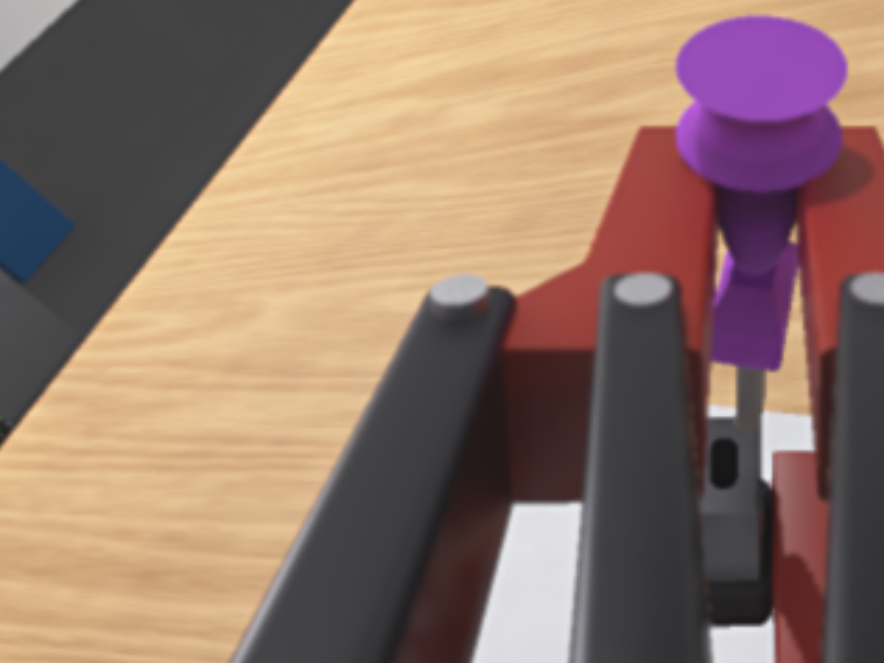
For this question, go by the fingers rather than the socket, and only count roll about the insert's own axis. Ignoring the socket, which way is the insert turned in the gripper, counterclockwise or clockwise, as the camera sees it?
It's turned clockwise in the gripper.
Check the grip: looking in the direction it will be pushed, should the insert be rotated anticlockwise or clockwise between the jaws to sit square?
It should be rotated anticlockwise between the jaws.
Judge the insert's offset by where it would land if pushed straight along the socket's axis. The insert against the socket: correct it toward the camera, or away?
toward the camera
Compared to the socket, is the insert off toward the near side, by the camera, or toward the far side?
Toward the far side, 1.4 mm.
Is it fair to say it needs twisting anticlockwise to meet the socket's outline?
Yes
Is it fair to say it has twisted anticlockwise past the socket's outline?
No
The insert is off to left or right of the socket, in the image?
Right
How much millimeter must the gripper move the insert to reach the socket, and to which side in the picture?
3.7 mm to the left
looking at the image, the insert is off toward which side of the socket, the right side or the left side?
the right side
